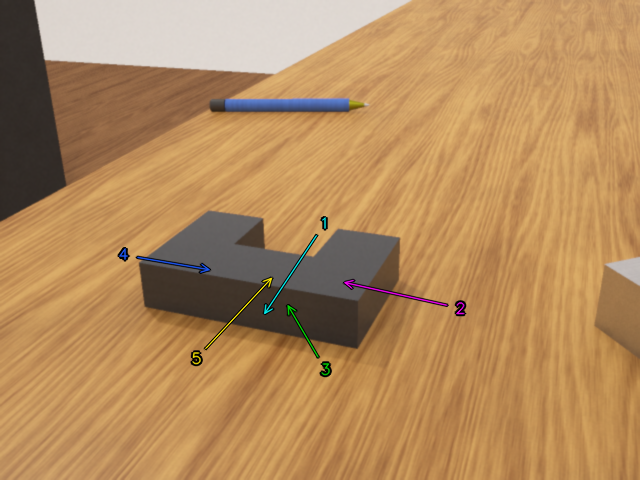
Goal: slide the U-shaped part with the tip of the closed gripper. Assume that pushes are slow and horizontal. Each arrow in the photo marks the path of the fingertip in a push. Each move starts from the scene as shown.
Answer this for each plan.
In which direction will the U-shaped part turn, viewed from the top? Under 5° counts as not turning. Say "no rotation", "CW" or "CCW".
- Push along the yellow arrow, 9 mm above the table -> no rotation
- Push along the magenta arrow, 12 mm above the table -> no rotation
